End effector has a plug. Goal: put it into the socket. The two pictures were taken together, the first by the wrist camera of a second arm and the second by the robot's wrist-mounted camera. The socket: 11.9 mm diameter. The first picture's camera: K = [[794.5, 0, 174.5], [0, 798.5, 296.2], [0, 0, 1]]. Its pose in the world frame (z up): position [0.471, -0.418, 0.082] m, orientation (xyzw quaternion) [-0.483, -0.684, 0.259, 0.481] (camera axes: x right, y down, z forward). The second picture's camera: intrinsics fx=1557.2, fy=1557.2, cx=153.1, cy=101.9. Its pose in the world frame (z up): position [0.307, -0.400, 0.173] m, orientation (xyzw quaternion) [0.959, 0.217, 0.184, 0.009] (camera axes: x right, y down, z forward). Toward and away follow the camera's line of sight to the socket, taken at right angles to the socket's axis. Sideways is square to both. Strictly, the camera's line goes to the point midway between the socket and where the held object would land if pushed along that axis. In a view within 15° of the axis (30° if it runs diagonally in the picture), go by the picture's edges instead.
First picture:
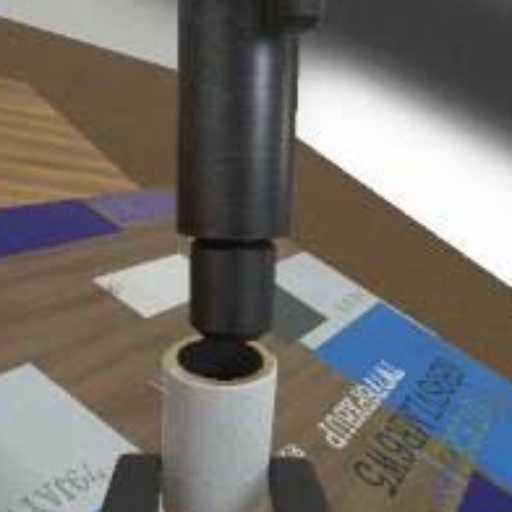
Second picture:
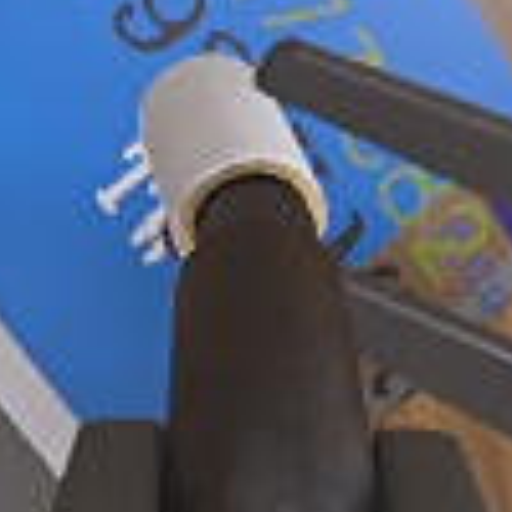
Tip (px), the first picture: (230, 335)
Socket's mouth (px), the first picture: (220, 358)
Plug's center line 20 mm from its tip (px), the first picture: (234, 186)
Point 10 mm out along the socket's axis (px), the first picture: (223, 290)
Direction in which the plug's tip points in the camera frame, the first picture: [-0.01, 0.98, 0.20]
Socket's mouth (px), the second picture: (250, 224)
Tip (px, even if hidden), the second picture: (257, 227)
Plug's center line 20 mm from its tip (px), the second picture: (261, 330)
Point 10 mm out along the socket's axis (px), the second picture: (273, 279)
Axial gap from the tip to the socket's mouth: 3.1 mm
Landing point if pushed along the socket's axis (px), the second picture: (250, 211)
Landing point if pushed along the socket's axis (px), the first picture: (229, 355)

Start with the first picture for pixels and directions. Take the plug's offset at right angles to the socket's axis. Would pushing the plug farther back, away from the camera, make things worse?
Yes

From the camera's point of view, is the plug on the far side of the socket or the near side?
The far side

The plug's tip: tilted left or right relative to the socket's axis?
Right

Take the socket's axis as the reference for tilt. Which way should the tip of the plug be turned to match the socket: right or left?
Left

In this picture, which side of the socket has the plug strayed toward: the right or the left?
It has strayed toward the right.

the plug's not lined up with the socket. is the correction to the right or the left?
to the left

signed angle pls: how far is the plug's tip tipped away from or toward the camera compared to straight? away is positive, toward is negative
-12°

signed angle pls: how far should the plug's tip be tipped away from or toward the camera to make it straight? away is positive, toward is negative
+12°
